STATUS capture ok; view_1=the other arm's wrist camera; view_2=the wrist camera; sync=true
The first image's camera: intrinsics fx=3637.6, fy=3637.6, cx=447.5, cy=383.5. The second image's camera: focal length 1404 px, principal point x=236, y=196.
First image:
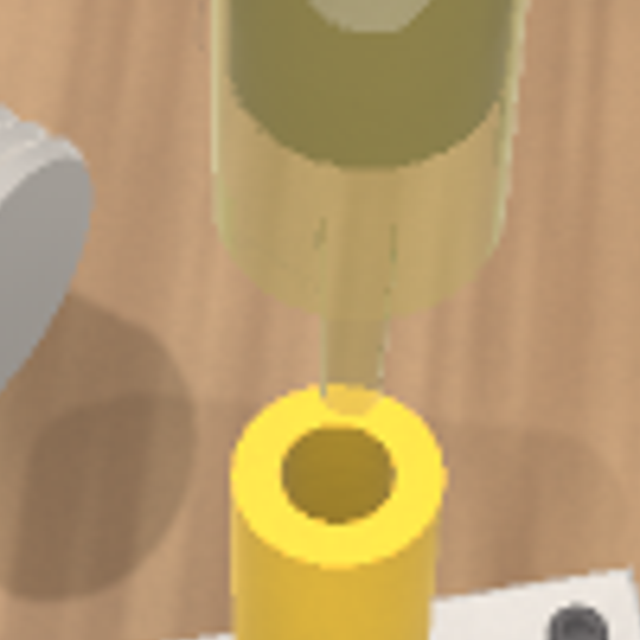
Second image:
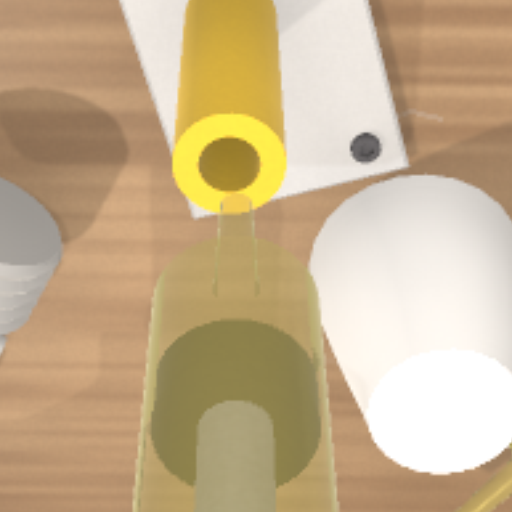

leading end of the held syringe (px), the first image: x=350, y=391
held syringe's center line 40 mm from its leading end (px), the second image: x=235, y=450
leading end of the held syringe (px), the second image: x=236, y=207
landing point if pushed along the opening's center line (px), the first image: x=346, y=485
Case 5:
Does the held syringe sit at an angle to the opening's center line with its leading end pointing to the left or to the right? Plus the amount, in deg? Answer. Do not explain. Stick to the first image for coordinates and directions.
0°
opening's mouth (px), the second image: x=229, y=164
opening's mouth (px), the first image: x=338, y=474
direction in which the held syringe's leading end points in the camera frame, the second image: [0.00, -0.49, 0.87]
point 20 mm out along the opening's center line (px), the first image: x=346, y=289
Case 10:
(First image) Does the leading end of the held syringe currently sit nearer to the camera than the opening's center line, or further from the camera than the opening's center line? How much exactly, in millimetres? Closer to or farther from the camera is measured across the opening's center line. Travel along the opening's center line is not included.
nearer, 0.8 mm
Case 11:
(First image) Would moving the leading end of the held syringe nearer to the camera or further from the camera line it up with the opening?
further
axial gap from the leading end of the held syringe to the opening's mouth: 10.6 mm
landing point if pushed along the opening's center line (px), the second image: x=236, y=160
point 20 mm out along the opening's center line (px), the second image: x=228, y=258
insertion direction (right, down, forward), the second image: [0.00, -0.49, 0.87]
